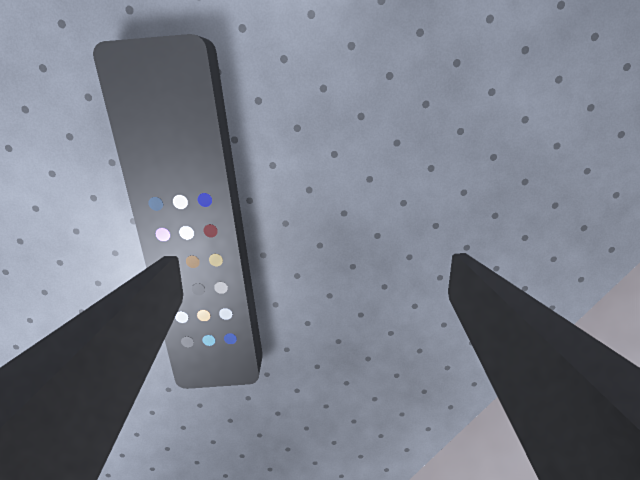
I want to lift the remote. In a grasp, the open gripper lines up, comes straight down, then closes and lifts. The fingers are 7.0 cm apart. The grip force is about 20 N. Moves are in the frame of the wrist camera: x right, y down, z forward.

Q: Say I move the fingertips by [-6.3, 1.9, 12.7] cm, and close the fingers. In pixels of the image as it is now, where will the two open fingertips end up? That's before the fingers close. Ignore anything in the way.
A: [143, 290] and [268, 289]

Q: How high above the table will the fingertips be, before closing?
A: 0.6 cm

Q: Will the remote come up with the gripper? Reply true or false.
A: true

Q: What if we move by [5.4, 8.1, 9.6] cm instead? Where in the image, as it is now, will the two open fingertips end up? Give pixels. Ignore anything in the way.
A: [355, 425] and [498, 423]

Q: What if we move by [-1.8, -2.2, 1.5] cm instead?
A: [136, 199] and [372, 197]
